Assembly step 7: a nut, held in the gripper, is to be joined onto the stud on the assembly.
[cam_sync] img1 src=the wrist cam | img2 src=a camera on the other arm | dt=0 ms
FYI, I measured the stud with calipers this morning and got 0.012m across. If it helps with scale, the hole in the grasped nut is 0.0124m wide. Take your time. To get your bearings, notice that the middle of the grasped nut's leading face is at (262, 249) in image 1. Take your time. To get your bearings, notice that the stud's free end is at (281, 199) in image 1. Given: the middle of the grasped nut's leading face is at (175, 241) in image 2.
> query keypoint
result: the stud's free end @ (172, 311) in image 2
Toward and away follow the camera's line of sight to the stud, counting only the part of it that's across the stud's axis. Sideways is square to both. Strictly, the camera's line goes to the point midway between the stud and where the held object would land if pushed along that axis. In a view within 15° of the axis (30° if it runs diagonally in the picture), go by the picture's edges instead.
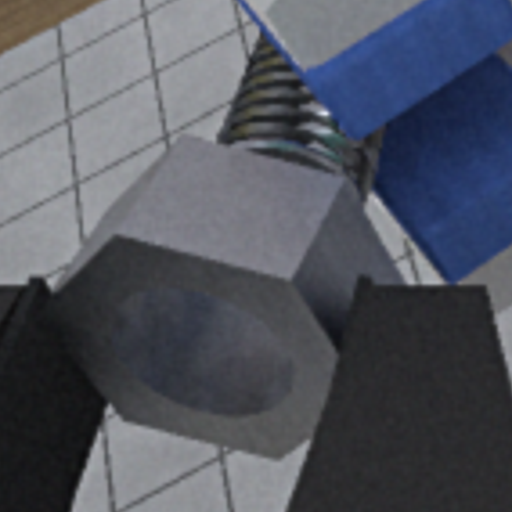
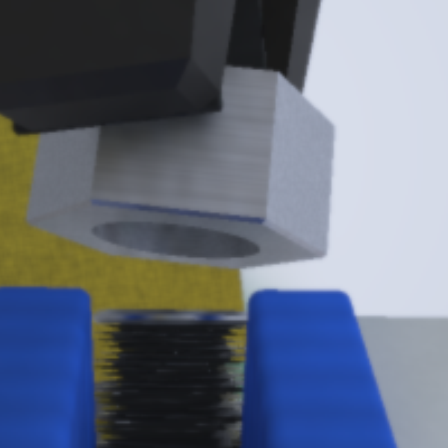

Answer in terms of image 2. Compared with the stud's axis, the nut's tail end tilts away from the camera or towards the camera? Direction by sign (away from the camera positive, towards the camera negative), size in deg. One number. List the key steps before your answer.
Leading end at (175, 241)
10 mm back along its center line: (189, 112)
If it were straight, that would be at (176, 108)
The difference has a component of 2.8 px away from the camera
At about 3.18 px/mm, that's 2.8 / 3.18 = 0.9 mm
Its tail end leans asin(0.9 / 10) = 5° that way, so its leading end points towards the camera
Answer: 5
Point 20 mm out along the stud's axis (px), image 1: (204, 423)
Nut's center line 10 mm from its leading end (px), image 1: (203, 352)
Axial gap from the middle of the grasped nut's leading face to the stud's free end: 5.0 mm
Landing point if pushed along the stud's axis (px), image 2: (174, 311)
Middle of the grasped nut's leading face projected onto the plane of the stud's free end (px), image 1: (279, 198)
